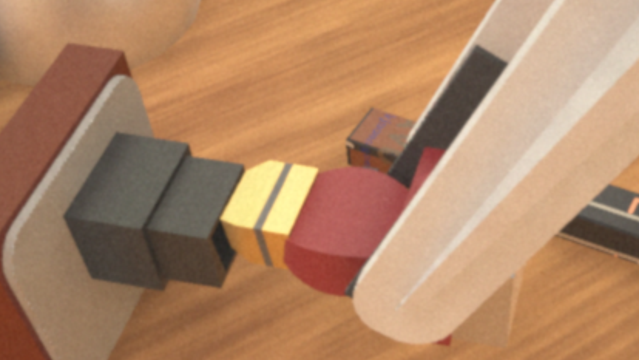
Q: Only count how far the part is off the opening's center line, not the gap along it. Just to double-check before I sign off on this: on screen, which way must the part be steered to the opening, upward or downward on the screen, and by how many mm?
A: Downward, 3.4 mm

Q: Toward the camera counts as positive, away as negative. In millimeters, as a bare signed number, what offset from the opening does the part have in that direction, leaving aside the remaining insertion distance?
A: 11.5

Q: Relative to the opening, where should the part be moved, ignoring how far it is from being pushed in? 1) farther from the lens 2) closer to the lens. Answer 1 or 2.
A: 1

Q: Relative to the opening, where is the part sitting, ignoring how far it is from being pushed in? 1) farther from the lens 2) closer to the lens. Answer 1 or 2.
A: 2
